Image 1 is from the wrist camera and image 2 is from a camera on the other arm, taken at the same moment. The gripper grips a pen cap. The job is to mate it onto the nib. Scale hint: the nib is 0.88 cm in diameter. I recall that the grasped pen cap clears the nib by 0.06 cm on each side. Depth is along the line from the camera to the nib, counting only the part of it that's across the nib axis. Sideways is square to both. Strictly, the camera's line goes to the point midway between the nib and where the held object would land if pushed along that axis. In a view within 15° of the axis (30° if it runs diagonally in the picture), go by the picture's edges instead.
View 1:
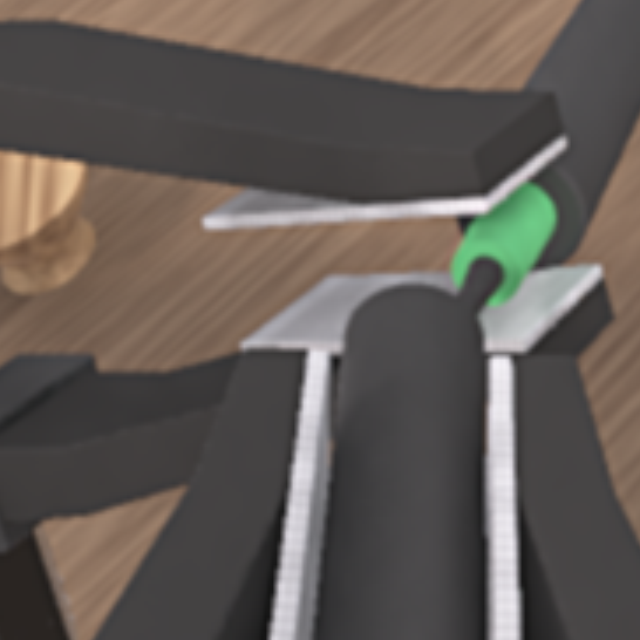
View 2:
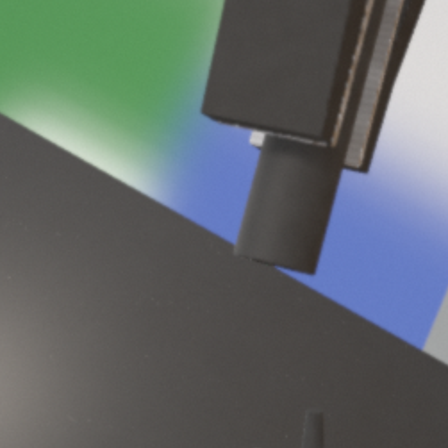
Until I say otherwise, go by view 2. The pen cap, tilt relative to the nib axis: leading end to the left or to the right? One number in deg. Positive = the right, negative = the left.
-11.8
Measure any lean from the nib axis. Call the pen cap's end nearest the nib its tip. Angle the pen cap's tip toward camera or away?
away
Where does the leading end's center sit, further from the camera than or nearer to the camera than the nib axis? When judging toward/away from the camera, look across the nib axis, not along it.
Further
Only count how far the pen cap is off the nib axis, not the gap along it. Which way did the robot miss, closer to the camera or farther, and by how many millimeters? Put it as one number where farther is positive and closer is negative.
+3.5 mm
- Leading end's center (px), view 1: (414, 341)
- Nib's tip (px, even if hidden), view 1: (461, 317)
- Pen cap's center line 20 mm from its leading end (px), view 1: (407, 482)
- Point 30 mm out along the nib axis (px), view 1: (379, 462)
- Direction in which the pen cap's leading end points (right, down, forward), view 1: [0.04, -0.41, 0.91]
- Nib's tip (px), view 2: (314, 410)
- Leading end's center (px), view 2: (273, 265)
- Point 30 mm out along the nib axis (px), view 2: (325, 218)
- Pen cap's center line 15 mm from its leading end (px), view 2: (298, 172)
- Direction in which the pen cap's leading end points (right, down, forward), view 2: [-0.25, 0.97, -0.06]
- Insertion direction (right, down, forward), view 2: [-0.05, 0.99, 0.13]
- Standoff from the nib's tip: 21.8 mm
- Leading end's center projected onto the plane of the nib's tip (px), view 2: (267, 401)
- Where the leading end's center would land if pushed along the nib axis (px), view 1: (471, 246)
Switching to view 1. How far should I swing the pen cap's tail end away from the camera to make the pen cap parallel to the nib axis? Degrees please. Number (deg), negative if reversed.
-0.8
